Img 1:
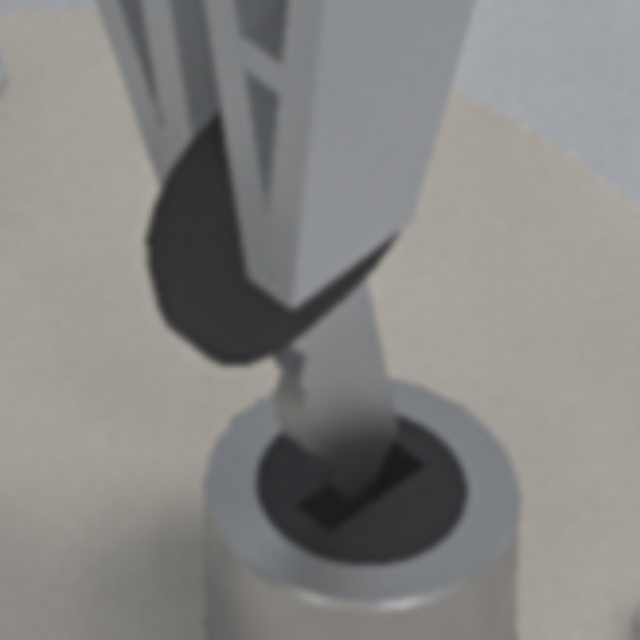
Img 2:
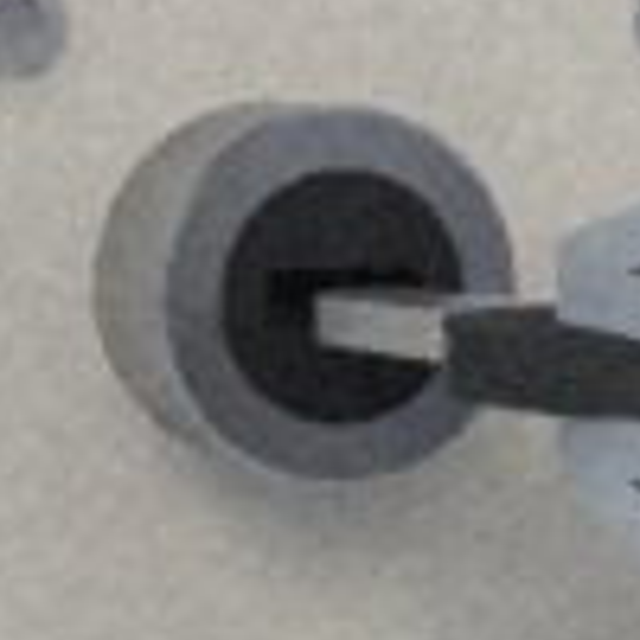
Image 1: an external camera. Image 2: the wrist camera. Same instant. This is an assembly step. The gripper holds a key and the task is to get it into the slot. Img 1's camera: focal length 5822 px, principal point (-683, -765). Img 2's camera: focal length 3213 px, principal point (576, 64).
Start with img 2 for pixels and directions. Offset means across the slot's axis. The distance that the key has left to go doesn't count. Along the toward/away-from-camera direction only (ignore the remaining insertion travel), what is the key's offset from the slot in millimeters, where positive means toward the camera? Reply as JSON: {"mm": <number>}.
{"mm": -1}
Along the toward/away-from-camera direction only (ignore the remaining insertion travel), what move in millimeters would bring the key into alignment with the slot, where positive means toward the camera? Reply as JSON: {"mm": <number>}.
{"mm": 1}
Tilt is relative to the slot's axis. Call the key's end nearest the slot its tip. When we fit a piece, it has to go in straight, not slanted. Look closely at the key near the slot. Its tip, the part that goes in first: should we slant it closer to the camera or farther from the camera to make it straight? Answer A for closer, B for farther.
B
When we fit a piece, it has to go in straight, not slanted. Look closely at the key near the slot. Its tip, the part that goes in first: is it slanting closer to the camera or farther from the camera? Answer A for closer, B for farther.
A
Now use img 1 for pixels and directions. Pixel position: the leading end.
(347, 480)
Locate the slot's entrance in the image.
(361, 486)
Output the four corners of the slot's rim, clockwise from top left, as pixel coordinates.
(295, 506), (391, 439), (426, 466), (330, 533)
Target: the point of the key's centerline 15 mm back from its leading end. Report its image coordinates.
(318, 350)
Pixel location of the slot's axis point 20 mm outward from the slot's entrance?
(364, 280)
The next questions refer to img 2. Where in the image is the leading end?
(355, 310)
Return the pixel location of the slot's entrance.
(343, 297)
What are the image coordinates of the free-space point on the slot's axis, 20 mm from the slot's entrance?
(472, 325)
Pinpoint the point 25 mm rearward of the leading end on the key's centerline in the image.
(607, 346)
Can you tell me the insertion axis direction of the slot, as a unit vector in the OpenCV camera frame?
[-0.39, 0.00, 0.92]
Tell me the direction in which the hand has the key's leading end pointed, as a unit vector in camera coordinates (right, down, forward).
[-0.56, -0.01, 0.83]
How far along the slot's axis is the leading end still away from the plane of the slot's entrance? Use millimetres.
0 mm
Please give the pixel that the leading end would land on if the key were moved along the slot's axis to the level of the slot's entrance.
(353, 309)
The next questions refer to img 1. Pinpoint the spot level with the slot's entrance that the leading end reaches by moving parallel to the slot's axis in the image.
(347, 484)
